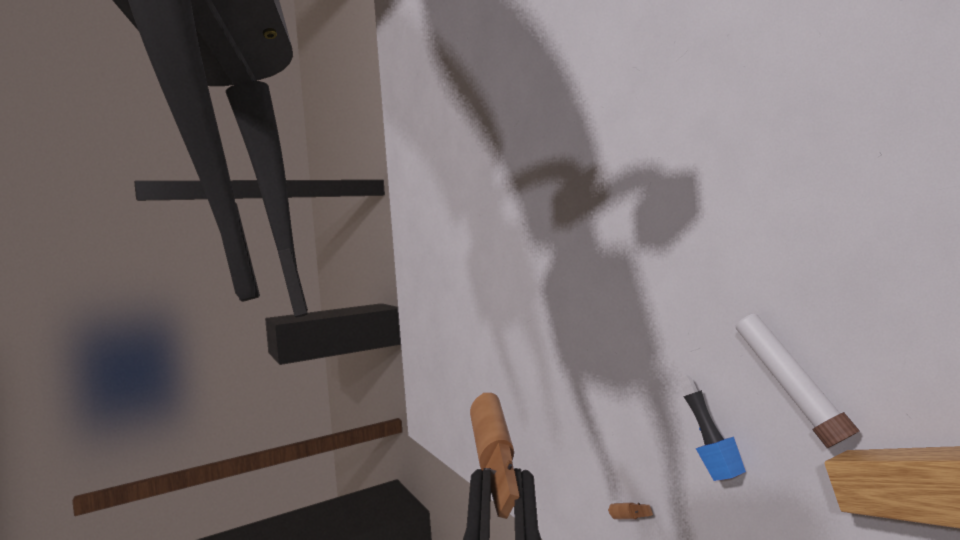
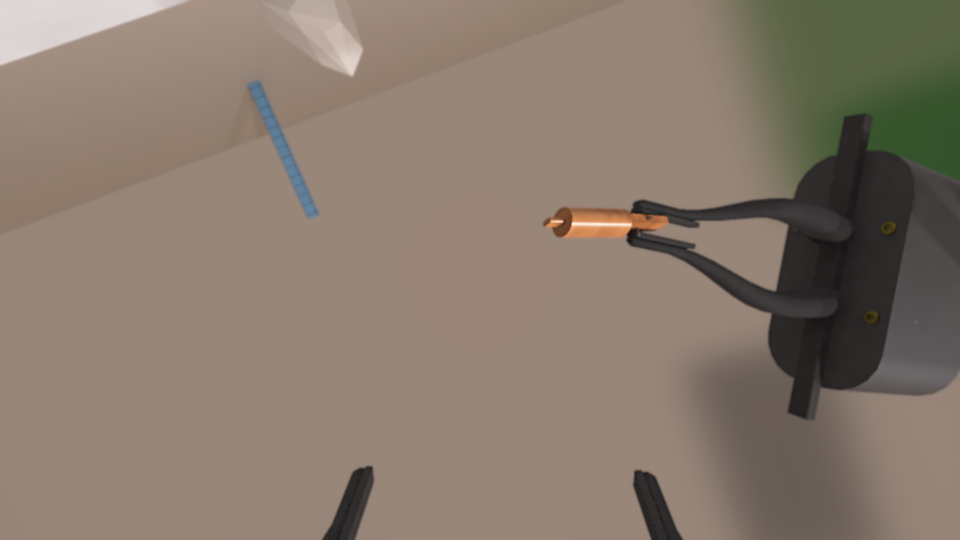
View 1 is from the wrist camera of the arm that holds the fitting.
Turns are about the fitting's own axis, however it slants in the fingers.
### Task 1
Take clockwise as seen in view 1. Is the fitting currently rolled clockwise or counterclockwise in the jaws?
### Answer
Clockwise
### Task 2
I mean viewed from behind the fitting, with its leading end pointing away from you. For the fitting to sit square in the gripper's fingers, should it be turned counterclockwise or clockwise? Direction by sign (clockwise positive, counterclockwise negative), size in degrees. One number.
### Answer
-25
